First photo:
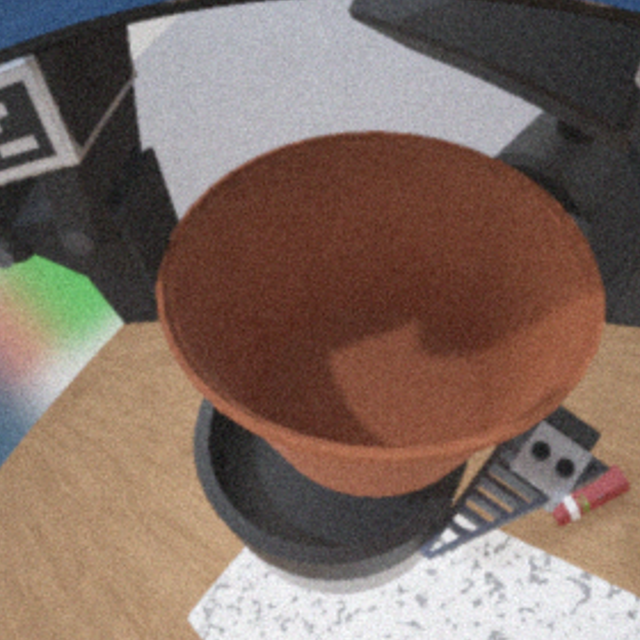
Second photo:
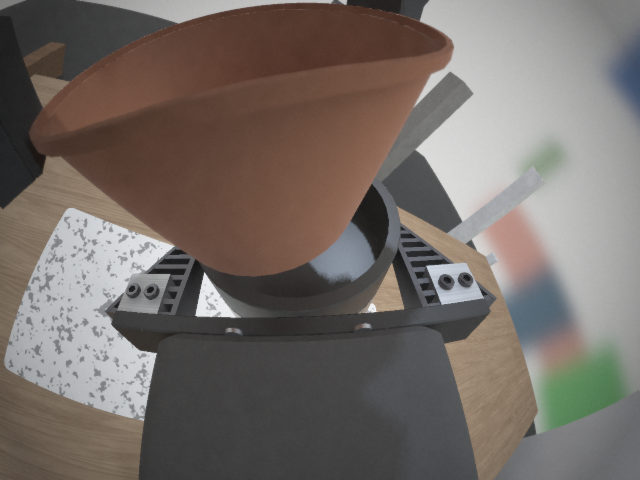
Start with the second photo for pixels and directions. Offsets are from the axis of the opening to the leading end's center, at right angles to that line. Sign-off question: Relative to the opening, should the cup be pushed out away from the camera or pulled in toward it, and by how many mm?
Out away from the camera, 6.6 mm

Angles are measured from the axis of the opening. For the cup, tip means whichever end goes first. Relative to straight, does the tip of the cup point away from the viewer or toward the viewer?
away

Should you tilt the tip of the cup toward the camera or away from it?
toward

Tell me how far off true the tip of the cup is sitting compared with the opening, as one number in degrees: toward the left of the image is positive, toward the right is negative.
-2°

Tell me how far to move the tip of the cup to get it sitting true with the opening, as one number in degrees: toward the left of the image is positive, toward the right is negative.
2°

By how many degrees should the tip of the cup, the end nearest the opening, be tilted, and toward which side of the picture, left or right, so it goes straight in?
2° to the left

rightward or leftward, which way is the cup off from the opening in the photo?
leftward

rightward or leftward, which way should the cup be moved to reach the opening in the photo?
rightward

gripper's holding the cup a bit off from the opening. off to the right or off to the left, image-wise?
to the left
